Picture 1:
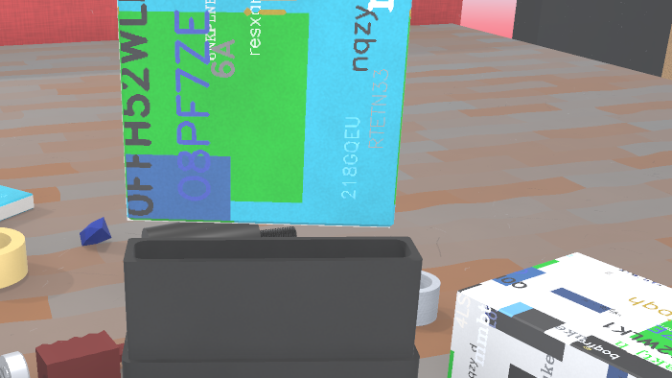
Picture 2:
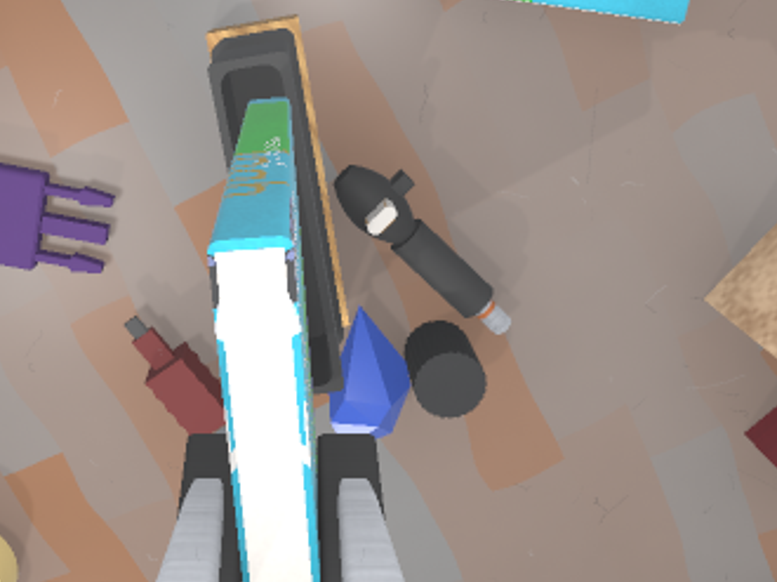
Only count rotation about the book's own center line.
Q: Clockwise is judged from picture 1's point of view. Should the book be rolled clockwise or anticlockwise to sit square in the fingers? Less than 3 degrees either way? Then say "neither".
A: Clockwise

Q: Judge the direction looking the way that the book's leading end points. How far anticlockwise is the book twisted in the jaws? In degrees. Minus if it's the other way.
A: 4.5
